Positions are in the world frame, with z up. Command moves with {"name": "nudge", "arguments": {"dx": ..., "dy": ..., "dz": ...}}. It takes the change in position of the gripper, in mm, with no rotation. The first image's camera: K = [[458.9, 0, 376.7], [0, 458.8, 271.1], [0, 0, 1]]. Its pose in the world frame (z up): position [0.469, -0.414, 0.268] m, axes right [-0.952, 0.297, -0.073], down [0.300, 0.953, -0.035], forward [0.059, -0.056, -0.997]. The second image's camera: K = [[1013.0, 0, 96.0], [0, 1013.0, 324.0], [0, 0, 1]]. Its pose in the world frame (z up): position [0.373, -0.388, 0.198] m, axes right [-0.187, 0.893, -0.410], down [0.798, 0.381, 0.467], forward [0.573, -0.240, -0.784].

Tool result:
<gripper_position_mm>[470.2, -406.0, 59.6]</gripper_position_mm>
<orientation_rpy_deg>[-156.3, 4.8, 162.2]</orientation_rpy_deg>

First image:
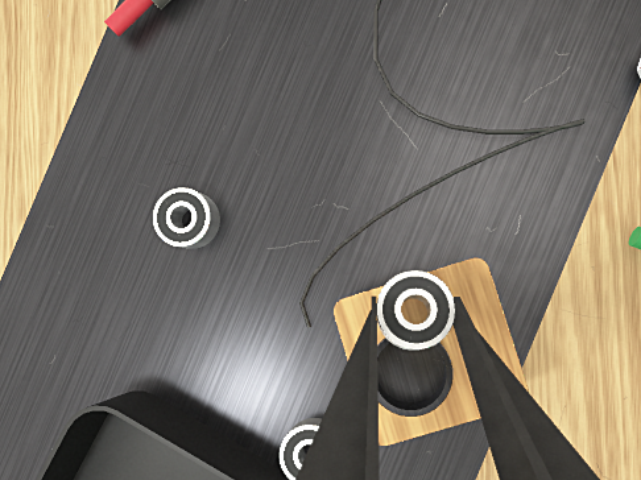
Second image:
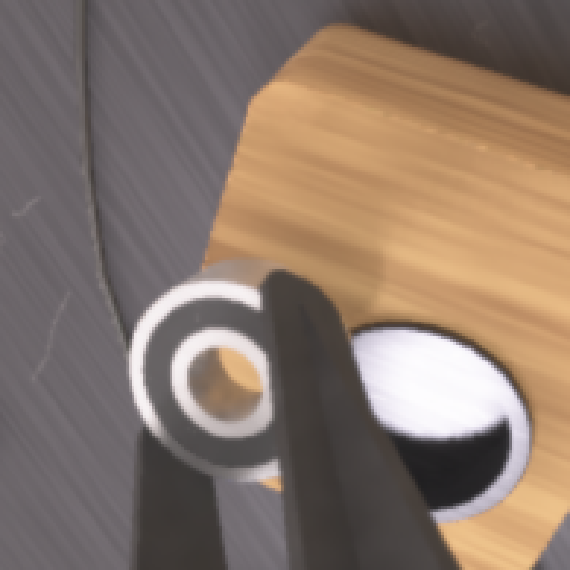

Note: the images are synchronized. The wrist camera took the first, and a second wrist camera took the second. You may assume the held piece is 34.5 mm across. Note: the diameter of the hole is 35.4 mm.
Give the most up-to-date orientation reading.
[-156.3, 4.8, 162.2]

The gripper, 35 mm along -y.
{"name": "nudge", "arguments": {"dx": 0.0, "dy": -35.0, "dz": 0.0}}

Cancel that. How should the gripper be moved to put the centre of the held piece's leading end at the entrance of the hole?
{"name": "nudge", "arguments": {"dx": 10.6, "dy": 28.5, "dz": -11.6}}
